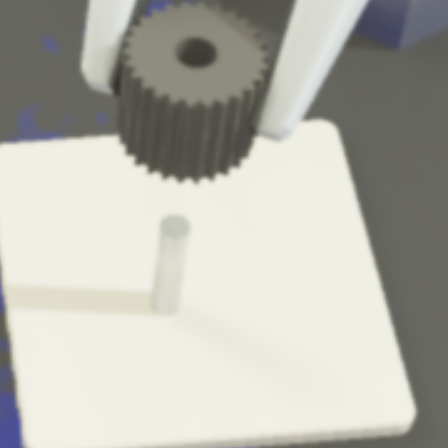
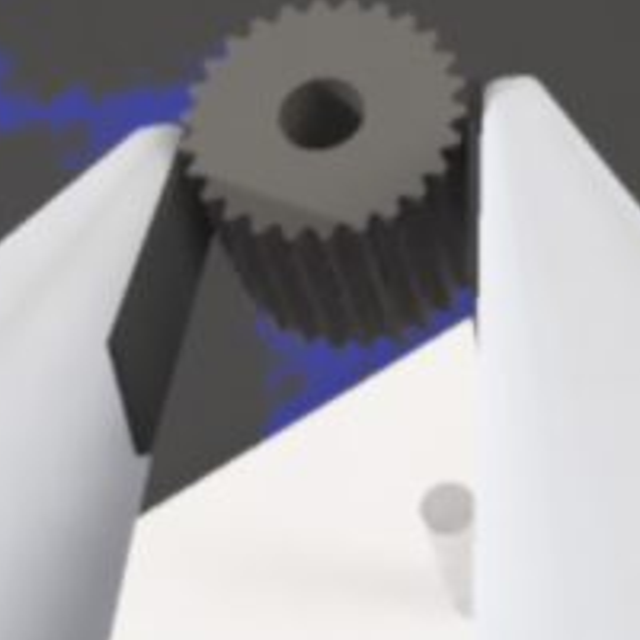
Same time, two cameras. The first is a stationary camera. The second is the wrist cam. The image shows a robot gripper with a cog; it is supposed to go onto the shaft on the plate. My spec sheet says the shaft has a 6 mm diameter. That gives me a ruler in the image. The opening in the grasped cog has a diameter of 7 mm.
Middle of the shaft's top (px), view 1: (175, 226)
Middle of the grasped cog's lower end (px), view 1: (185, 132)
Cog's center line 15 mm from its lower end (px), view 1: (193, 69)
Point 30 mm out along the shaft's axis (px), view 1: (188, 120)
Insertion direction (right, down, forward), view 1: [0.01, 0.61, 0.79]
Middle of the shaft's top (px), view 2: (448, 507)
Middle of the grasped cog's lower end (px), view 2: (361, 233)
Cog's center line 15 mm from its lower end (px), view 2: (330, 140)
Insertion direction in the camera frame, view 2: [0.13, 0.57, 0.81]
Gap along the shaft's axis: 38.2 mm
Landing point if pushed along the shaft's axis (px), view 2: (424, 423)
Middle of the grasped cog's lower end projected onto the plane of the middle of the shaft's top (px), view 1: (168, 268)
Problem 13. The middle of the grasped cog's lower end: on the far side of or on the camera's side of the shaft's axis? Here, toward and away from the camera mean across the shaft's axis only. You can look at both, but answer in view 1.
Camera's side
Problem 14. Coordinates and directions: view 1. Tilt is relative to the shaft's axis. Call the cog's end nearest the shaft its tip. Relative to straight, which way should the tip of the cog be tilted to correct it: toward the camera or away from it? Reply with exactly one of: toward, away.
away
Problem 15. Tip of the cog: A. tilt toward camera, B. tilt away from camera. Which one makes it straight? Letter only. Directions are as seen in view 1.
B
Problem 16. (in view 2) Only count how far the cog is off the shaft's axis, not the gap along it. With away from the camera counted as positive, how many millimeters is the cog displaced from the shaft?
9.9 mm
